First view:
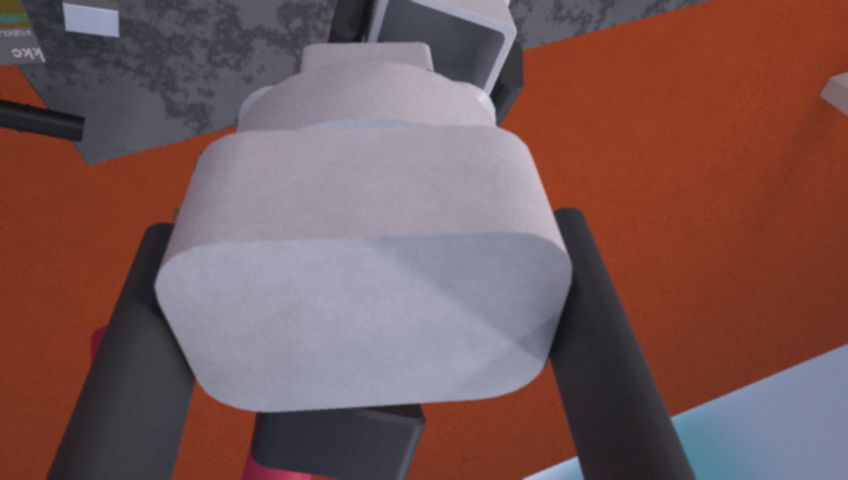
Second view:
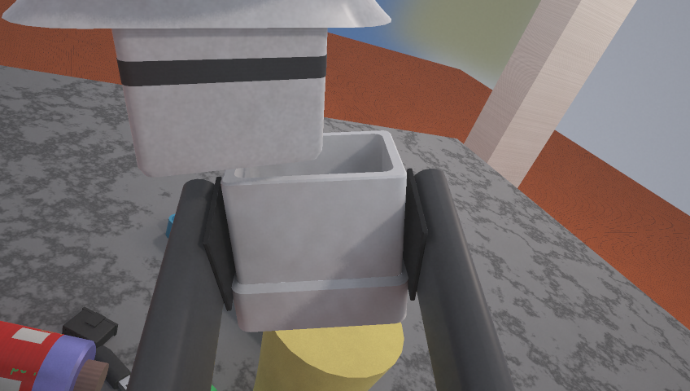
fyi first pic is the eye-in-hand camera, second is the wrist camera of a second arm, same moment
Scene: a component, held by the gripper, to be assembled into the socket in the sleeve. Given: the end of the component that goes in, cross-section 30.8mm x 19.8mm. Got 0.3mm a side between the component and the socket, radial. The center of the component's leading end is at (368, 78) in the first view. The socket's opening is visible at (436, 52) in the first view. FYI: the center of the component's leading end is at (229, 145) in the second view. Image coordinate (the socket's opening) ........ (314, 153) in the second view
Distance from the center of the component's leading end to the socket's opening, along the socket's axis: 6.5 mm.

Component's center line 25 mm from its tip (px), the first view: (369, 132)
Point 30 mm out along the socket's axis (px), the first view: (440, 106)
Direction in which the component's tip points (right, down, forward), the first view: [-0.08, -0.70, 0.71]
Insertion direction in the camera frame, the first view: [-0.01, -0.66, 0.76]
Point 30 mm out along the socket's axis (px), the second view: (305, 1)
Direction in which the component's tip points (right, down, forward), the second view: [-0.07, 0.86, 0.51]
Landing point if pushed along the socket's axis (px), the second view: (234, 176)
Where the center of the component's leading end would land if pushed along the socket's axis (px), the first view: (370, 67)
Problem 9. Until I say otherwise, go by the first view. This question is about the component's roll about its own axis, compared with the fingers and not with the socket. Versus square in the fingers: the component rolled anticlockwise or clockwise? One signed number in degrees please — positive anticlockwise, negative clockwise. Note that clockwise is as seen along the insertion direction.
0
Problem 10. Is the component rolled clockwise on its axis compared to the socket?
No
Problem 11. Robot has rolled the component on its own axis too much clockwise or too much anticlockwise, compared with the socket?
anticlockwise
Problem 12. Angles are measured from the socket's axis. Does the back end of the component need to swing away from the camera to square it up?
No
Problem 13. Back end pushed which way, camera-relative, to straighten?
Toward the camera.
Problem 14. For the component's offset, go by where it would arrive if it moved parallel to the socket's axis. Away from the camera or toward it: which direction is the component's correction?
Toward the camera.
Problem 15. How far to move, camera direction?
5.2 mm toward the camera.
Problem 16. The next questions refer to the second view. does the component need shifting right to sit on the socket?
yes
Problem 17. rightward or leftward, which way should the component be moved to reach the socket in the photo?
rightward
